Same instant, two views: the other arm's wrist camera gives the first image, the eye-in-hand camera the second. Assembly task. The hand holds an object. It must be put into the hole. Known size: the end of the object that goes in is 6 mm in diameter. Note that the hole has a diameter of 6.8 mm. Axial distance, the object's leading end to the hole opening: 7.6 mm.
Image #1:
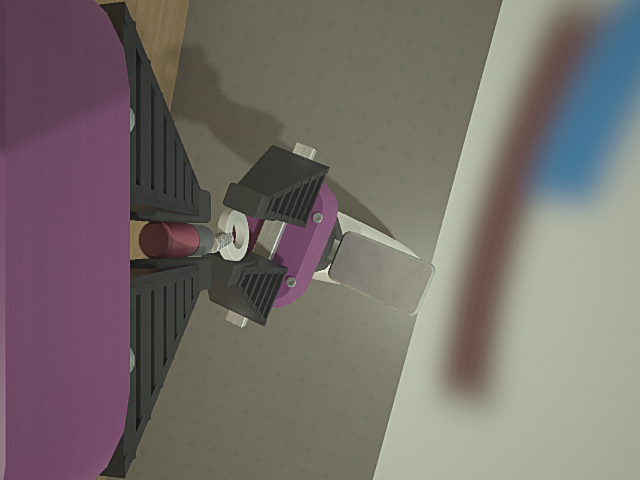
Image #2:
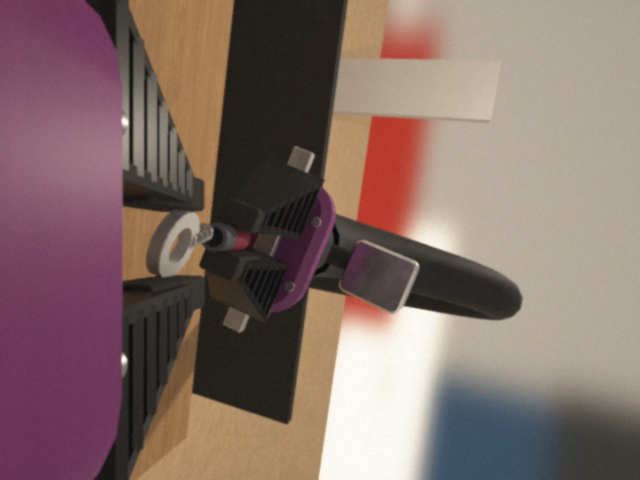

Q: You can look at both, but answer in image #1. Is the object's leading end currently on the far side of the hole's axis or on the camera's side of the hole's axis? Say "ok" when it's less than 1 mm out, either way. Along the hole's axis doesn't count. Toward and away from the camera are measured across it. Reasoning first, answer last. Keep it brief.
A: Image #1: leading end at [210, 244], hole at [199, 239]
Image #2: leading end at [204, 231], hole at [213, 237]
Let g be the gap along the axis, d the offset away from image #1's camera, and s the offset downward in image #1
s ≈ 1.6 mm
In image #1 it looks 3.3 mm out along the axis: 0.45 g - 0.89 d + 0.01 s = 3.3
In image #2 it looks 2.8 mm out along the axis: 0.41 g + 0.85 d - 0.33 s = 2.8
Solving: g = 7.7 mm, d = 0.2 mm
Answer: ok
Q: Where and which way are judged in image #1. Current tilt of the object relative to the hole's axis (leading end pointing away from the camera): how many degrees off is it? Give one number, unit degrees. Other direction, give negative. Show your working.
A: Leading end at [210, 244]
20 mm back along its center line: [236, 233]
If it were straight, that would be at [234, 244]
The difference has a component of 3.2 px towards the camera
At about 2.51 px/mm, that's 3.2 / 2.51 = 1.3 mm
Its back end leans asin(1.3 / 20) = 4° that way, so its leading end points away from the camera
Answer: 4
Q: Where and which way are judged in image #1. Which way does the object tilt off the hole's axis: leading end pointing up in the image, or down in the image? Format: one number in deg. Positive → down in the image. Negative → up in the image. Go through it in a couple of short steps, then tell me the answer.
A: Leading end at [210, 244]
20 mm back along its center line: [236, 233]
If it were straight, that would be at [234, 244]
The difference has a component of 10.3 px up in the image
At about 2.65 px/mm, that's 10.3 / 2.65 = 3.9 mm
Its back end leans asin(3.9 / 20) = 11° that way, so its leading end points down in the image
Answer: 11
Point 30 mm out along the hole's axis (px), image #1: [236, 239]
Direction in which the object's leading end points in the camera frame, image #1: [-0.23, 0.20, -0.95]
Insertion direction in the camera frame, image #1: [-0.17, 0.00, -0.99]
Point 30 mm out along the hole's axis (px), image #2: [164, 235]
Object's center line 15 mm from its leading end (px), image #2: [180, 241]
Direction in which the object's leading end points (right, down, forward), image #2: [0.17, -0.20, 0.97]
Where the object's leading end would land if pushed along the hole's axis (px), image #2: [215, 232]
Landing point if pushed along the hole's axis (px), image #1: [199, 245]
